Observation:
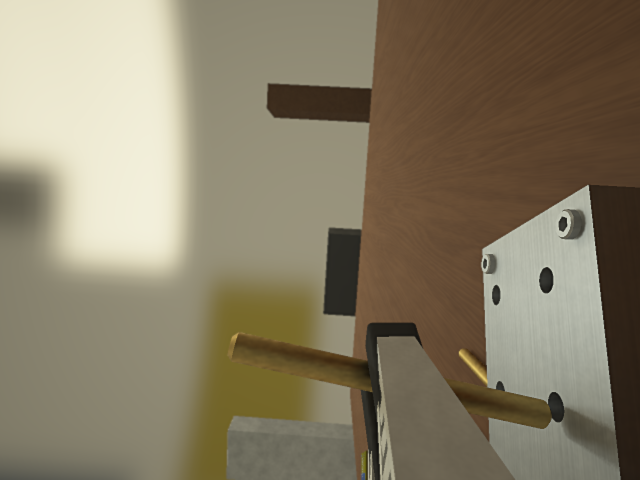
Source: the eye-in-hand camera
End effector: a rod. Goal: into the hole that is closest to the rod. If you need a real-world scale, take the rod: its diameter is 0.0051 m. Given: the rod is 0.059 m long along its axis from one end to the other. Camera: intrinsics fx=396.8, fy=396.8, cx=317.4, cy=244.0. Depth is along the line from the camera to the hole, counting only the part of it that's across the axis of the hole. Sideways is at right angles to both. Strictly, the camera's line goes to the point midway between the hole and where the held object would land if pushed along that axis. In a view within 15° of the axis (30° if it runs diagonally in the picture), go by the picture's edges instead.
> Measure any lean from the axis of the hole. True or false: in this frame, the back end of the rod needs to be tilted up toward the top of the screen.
False
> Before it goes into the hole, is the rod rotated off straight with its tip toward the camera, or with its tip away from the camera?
It's rotated with its tip away from the camera.
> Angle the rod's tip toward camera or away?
toward
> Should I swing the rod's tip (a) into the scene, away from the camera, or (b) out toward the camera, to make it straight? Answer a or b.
b
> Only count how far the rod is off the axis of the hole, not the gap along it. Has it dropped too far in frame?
Yes
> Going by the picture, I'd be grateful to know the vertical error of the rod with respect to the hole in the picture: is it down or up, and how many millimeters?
Down, 1.5 mm
